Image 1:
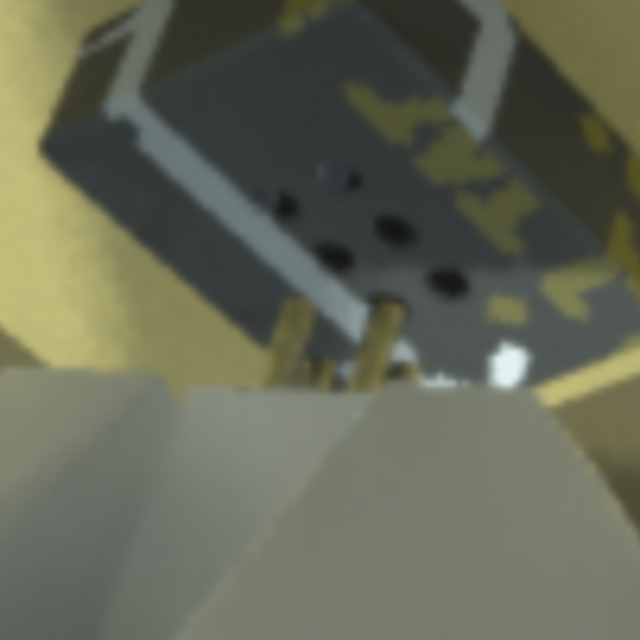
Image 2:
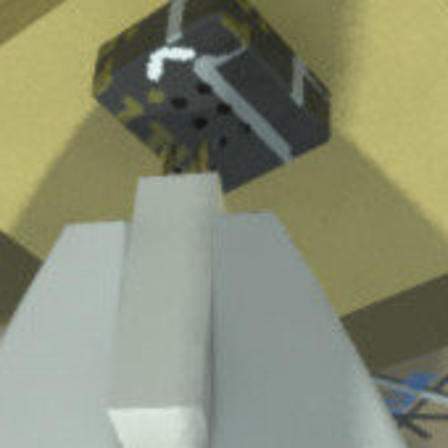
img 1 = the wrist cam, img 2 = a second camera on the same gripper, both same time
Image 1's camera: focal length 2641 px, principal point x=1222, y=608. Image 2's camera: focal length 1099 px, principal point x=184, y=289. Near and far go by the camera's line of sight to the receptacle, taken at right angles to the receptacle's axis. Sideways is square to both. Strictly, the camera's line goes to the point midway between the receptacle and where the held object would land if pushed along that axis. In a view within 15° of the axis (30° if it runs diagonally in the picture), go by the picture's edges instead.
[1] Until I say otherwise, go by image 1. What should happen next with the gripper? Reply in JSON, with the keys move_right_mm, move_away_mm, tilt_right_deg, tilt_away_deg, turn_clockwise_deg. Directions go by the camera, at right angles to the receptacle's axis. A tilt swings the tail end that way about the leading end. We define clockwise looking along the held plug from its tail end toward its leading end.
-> {"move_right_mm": -1.5, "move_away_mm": 1.1, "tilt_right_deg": 0, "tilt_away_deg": 0, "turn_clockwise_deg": -30}
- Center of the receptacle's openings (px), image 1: x=363, y=247
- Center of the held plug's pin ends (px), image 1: x=363, y=369
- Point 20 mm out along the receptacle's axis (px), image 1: x=249, y=608
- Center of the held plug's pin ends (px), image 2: x=191, y=169
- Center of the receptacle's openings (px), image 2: x=211, y=117
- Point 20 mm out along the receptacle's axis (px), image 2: x=200, y=254
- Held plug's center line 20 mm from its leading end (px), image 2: x=177, y=319
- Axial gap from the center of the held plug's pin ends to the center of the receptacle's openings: 7.6 mm
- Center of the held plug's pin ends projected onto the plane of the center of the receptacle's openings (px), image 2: x=196, y=121
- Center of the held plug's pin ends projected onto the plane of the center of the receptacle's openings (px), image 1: x=402, y=241

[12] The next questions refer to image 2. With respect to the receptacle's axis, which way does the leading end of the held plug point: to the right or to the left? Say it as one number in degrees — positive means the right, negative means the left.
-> 0

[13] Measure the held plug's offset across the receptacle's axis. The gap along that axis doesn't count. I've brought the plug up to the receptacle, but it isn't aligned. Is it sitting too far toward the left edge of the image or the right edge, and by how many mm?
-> The left edge, 1.7 mm
